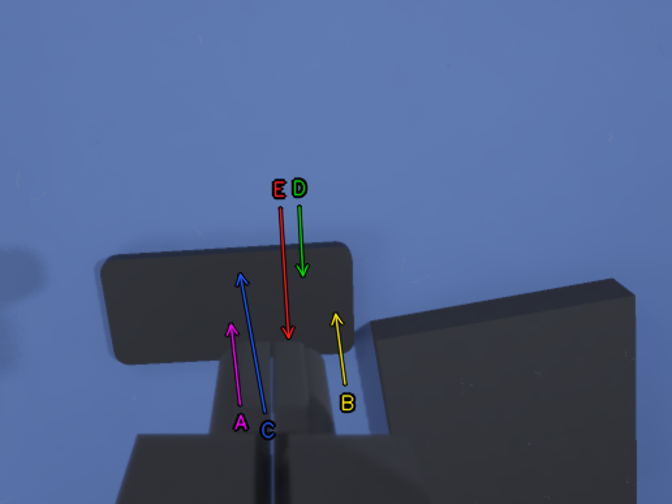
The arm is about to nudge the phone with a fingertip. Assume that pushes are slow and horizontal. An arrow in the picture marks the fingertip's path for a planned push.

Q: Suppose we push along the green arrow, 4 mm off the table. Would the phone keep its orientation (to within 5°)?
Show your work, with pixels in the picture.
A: The push goes from [299, 206] to [303, 275].
In the picture, it goes mostly down.
The center of mass is at [229, 304].
The push's line passes right of the center of mass.
Pushing down, right of the center of mass, turns it clockwise.
Answer: No
